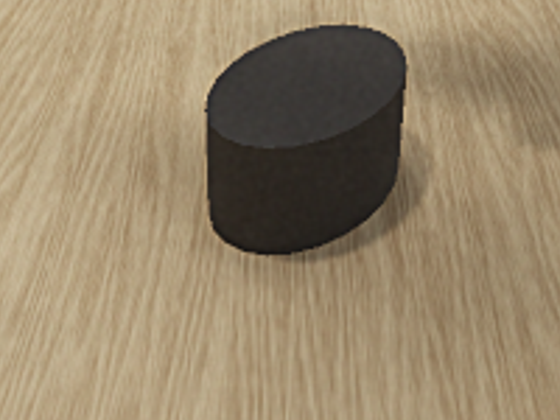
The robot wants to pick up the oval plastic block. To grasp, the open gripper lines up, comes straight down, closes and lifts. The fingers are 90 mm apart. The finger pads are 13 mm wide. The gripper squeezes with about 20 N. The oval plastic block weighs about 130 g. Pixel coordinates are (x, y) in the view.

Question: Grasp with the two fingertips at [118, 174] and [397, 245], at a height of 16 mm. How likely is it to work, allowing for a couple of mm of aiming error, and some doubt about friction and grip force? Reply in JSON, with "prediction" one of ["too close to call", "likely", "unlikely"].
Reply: {"prediction": "unlikely"}
